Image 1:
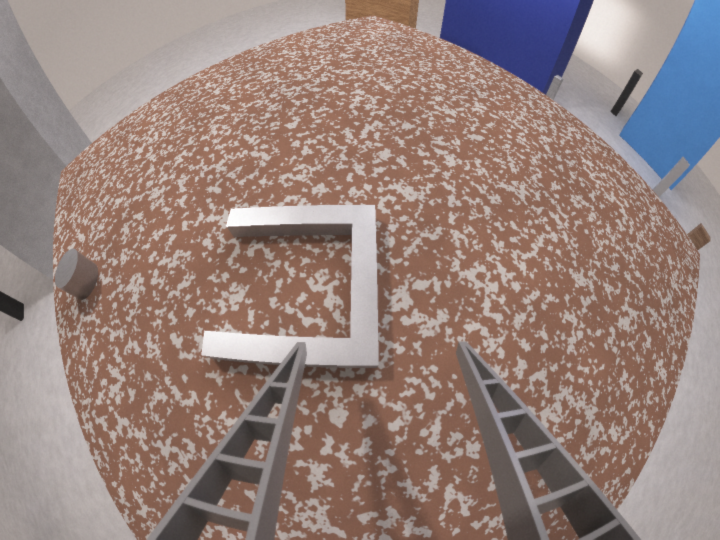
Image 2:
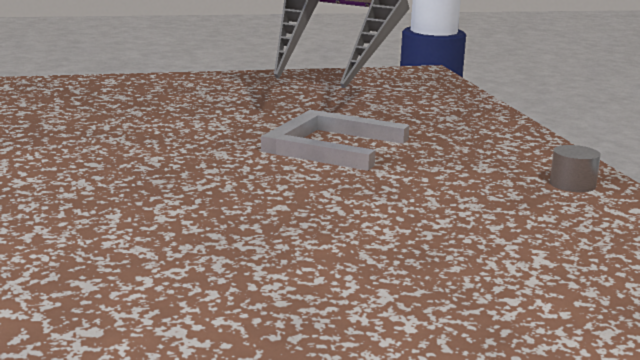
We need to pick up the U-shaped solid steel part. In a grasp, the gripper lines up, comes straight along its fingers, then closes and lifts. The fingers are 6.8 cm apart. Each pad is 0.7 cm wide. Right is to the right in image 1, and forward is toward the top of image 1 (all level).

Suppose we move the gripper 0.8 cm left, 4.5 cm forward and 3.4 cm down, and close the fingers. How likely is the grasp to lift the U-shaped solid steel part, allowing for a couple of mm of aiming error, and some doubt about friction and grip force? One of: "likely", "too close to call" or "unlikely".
likely
